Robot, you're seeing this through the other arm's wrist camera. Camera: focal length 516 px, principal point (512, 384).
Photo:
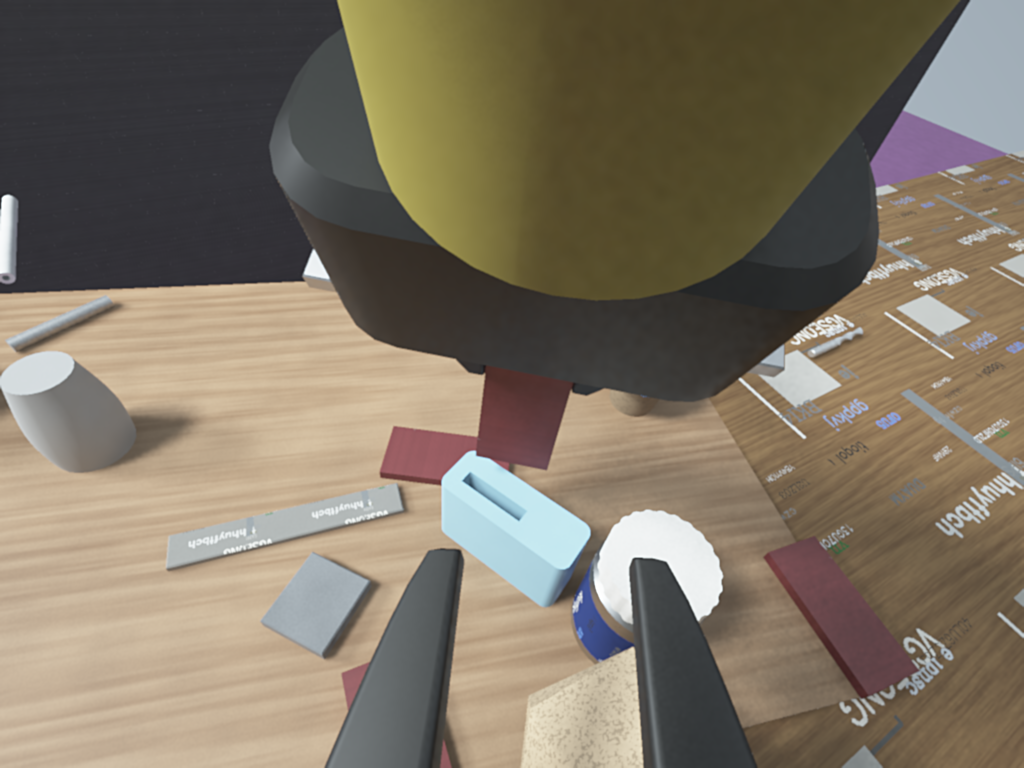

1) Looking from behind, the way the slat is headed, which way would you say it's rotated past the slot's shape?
Counterclockwise.
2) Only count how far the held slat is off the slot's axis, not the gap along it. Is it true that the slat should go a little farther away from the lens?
No
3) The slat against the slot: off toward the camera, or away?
away
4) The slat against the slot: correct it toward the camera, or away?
toward the camera
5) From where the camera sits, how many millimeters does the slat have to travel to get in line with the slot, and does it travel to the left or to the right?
5 mm, to the left
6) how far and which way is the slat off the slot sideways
5 mm right
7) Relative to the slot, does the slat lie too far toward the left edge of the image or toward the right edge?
It lies too far toward the right edge.
